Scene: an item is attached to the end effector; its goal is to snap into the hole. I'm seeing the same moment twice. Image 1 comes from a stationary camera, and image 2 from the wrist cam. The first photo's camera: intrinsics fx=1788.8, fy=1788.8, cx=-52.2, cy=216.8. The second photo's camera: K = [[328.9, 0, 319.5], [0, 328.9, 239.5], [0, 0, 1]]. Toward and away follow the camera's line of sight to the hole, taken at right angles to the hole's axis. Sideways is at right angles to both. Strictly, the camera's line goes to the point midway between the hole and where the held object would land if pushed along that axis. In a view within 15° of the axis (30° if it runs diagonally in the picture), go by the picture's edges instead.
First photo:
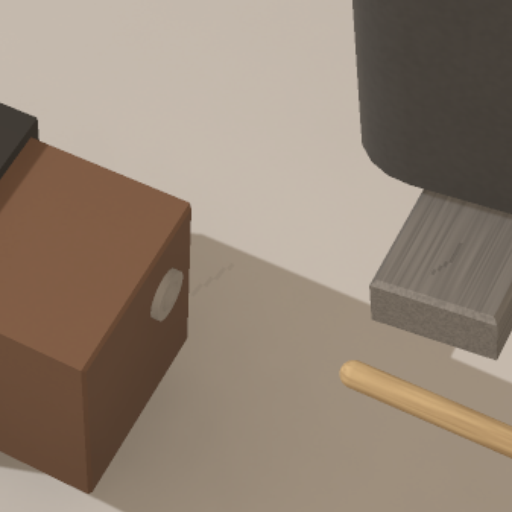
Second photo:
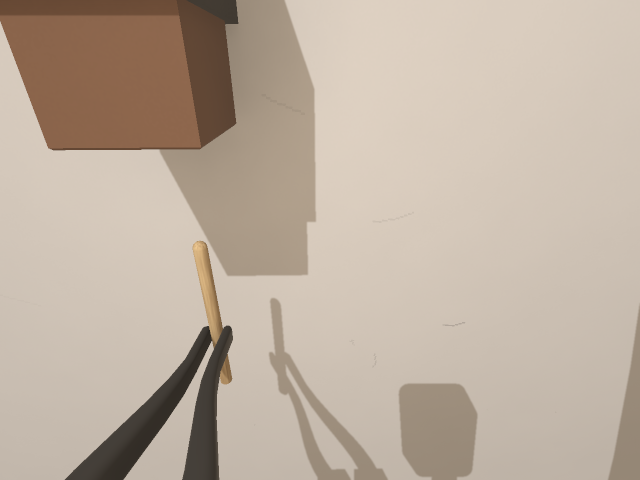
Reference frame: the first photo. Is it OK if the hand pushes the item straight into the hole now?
Yes. It's lined up and straight, so push it straight in.
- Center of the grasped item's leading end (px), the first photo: [340, 368]
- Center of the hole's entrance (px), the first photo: [170, 296]
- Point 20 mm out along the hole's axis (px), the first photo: [290, 348]
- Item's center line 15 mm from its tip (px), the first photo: [437, 410]
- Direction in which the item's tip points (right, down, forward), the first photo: [-0.85, -0.37, 0.37]
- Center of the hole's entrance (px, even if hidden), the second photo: [178, 145]
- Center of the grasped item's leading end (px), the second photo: [198, 241]
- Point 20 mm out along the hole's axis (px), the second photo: [192, 216]
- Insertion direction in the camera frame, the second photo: [0.00, -0.89, -0.46]
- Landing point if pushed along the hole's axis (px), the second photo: [180, 145]
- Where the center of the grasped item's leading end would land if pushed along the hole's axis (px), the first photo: [171, 294]
